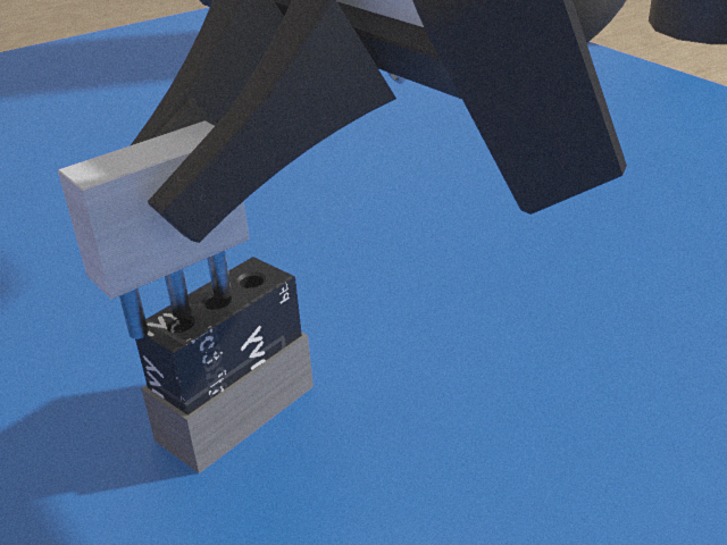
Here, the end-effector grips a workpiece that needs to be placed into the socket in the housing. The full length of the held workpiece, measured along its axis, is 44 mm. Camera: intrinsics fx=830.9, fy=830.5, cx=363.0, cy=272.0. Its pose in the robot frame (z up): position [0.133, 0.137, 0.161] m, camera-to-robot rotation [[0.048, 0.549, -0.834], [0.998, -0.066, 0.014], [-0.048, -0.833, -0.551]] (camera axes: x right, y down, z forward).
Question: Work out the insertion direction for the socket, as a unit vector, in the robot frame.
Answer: [0.00, 0.00, -1.00]
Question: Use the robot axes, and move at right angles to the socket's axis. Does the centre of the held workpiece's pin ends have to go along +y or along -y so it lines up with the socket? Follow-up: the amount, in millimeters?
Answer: +y, 8.2 mm
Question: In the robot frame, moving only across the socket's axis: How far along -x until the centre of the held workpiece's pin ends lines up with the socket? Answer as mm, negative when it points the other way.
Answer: 4.6
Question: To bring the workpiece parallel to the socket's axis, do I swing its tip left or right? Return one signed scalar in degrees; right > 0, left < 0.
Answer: 0
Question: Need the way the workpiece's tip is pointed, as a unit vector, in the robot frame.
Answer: [0.00, 0.00, -1.00]
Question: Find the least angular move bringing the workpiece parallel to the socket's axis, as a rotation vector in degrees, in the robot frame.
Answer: [0, 0, 0]
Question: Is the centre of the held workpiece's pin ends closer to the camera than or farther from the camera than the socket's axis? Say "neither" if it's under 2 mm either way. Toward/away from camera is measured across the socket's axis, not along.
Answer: closer
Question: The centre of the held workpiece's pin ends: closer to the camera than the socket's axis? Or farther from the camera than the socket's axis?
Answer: closer
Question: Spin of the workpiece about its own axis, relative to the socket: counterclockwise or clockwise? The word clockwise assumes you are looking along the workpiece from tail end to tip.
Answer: clockwise
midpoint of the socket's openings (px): [216, 300]
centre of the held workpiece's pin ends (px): [182, 312]
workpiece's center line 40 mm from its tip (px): [152, 169]
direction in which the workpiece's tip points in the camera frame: [0.05, 0.83, 0.55]
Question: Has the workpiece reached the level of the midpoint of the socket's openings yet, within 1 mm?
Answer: yes
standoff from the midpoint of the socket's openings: 0.2 mm
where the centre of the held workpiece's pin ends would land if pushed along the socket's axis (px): [182, 313]
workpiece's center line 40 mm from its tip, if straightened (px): [152, 169]
